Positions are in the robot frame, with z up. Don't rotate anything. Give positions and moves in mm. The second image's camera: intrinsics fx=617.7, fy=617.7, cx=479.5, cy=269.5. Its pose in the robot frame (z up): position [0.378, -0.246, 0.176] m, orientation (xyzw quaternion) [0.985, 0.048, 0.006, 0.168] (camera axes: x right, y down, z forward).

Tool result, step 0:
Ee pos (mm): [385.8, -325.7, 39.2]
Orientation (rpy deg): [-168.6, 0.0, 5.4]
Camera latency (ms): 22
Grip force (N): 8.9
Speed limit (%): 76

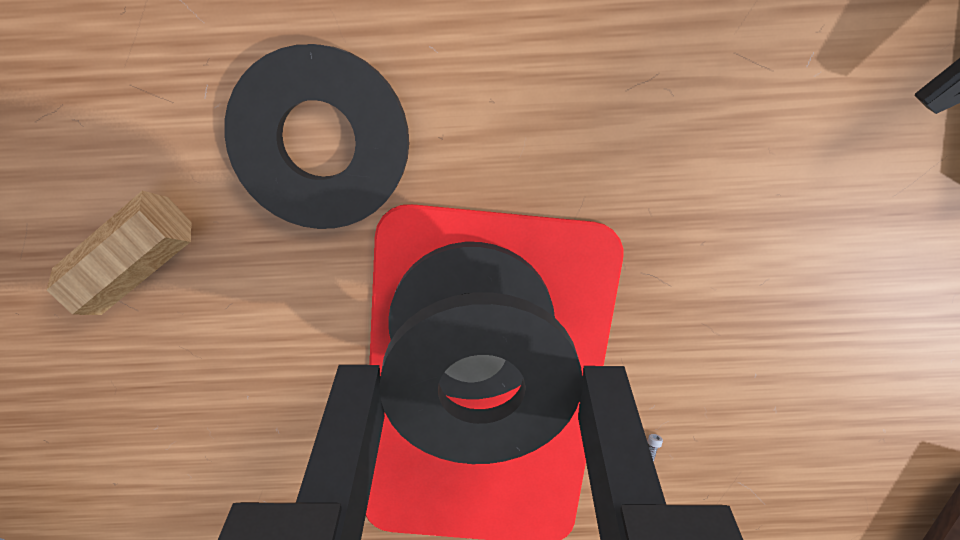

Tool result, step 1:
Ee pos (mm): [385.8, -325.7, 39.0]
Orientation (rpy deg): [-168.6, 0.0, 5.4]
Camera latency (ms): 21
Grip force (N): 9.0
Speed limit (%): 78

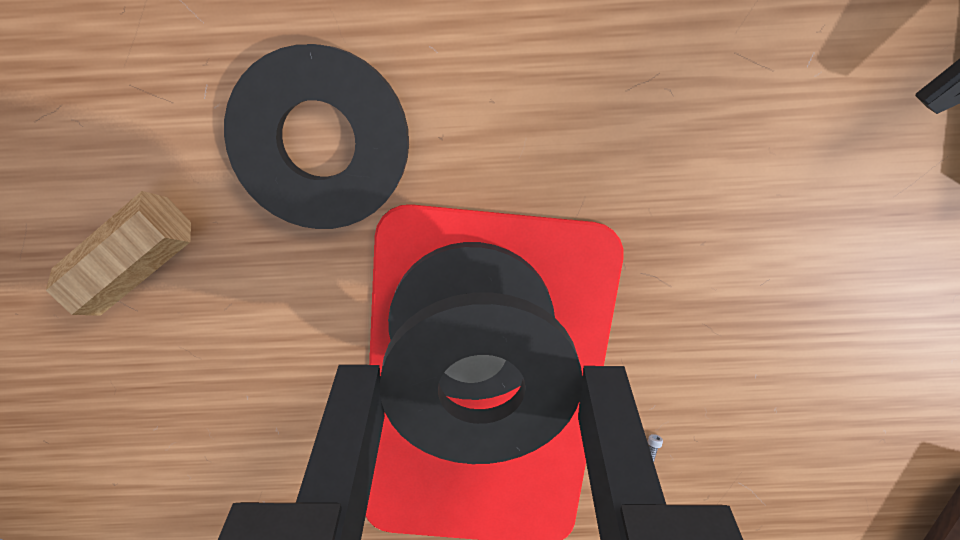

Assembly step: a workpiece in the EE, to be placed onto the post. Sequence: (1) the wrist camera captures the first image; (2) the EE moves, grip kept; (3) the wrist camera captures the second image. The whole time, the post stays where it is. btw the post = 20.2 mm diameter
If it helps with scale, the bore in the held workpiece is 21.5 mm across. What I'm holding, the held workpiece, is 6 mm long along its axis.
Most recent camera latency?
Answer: 21 ms

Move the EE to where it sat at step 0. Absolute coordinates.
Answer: [385.8, -325.7, 39.2]

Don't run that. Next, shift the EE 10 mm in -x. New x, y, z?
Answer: [375.8, -325.7, 39.0]
